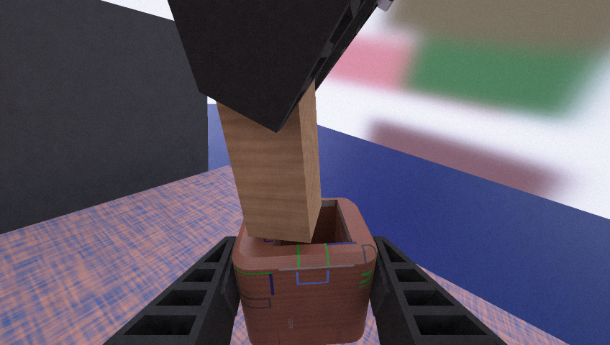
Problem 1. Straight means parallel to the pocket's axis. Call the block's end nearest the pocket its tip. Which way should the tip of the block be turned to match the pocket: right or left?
Left

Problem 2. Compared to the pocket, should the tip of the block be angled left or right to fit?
Left.

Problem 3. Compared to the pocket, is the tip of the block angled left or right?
Right.

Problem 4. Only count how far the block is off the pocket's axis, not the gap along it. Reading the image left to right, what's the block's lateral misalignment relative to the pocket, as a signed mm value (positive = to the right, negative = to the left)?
-7.2 mm

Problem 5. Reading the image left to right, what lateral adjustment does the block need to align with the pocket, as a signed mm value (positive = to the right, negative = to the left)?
+7.2 mm

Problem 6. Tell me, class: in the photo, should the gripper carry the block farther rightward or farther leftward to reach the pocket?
It should carry it farther rightward.

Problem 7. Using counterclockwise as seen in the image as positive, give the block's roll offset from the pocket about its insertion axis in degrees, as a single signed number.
-16

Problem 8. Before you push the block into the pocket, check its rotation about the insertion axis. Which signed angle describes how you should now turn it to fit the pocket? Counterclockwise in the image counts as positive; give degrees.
+16°

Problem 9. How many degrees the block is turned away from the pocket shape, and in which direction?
16° clockwise

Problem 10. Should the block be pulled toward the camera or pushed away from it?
pushed

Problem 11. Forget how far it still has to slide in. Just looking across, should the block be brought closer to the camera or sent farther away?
farther away

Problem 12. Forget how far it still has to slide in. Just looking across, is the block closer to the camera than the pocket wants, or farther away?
closer
